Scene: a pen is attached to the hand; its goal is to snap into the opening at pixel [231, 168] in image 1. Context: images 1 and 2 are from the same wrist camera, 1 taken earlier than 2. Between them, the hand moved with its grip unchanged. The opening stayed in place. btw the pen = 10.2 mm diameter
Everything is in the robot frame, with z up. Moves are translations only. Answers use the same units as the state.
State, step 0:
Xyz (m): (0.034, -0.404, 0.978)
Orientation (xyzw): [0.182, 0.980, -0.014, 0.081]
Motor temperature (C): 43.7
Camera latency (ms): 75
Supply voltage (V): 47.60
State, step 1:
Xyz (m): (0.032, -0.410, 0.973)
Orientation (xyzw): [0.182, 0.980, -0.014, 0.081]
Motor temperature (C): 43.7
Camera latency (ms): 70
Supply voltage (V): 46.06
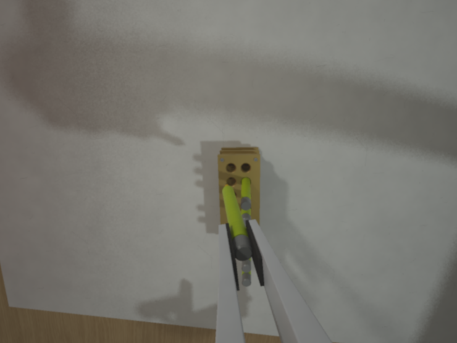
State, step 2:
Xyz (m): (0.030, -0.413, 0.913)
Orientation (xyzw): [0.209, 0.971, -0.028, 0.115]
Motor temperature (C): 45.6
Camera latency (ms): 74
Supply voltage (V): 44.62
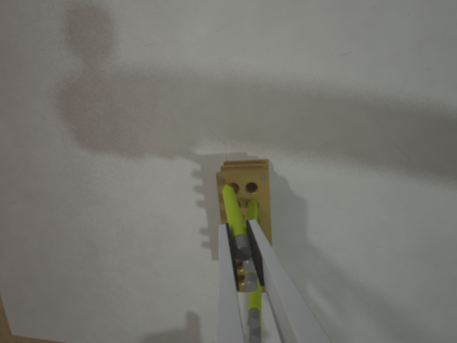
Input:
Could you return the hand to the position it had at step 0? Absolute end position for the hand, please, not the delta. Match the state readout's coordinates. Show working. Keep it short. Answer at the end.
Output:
Now at (0.030, -0.413, 0.913)
Move by (0.004, 0.009, 0.065)
x: 0.030 + 0.004 = 0.034
y: -0.413 + 0.009 = -0.404
z: 0.913 + 0.065 = 0.978
Answer: (0.034, -0.404, 0.978)
